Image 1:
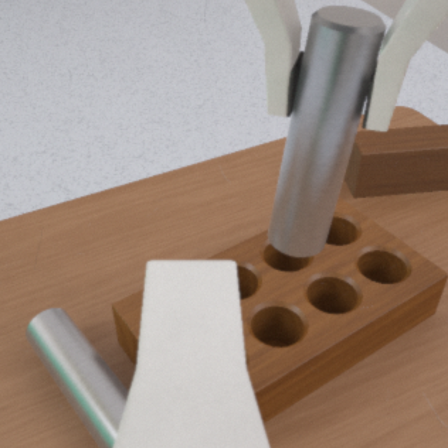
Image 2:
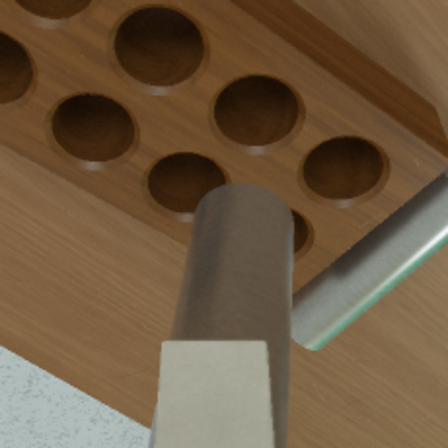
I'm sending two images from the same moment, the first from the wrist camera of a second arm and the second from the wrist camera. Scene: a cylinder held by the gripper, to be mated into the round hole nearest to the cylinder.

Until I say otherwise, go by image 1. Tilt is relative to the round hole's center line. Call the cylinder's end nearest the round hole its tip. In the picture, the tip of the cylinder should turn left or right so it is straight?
right
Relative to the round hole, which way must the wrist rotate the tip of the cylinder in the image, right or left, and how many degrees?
Right, 6 degrees
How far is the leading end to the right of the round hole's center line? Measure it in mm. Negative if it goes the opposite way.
3.4
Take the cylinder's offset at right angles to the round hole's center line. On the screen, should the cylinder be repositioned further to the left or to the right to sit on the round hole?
It should be repositioned further to the left.
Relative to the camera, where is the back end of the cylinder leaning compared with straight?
Away from the camera
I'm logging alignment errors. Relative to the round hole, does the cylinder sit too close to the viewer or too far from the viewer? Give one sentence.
It sits too far from the viewer.
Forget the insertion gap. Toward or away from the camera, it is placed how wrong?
Too far away from the camera
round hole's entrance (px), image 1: [277, 323]
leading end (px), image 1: [295, 241]
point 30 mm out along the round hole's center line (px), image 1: [282, 269]
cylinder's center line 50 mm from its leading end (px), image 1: [326, 112]
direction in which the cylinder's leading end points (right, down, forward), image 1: [-0.08, 0.79, 0.61]
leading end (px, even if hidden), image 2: [243, 219]
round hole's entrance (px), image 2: [256, 115]
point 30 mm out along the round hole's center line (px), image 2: [260, 194]
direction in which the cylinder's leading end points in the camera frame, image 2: [0.10, -0.57, 0.81]
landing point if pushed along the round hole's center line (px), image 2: [241, 106]
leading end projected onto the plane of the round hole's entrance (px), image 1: [286, 318]
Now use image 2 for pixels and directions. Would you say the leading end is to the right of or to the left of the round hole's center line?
left
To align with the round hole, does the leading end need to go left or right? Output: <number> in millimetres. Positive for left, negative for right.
-3.5
